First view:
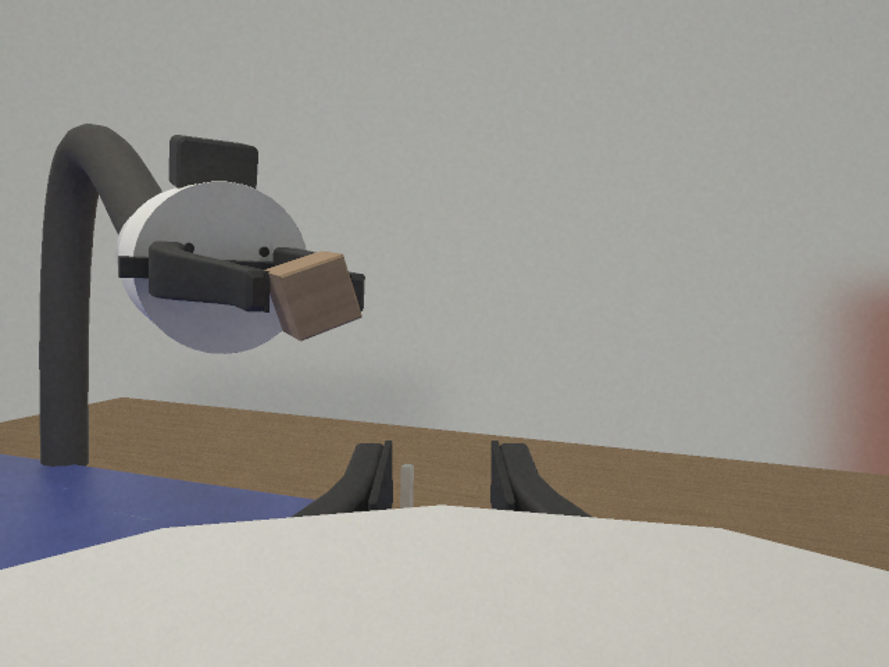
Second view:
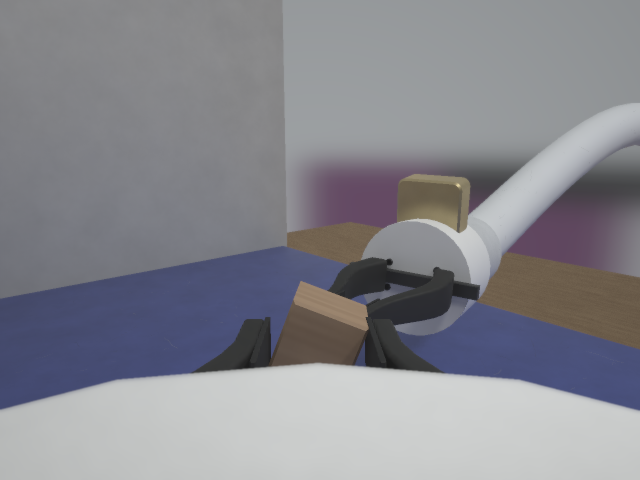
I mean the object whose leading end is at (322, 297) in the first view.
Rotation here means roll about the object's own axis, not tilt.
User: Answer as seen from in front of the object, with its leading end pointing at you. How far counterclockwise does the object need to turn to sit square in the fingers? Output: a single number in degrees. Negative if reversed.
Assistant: -21
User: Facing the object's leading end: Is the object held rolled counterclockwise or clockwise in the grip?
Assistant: Counterclockwise
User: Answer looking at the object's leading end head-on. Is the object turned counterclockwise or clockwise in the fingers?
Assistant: Counterclockwise
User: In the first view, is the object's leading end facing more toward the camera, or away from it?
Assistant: Toward
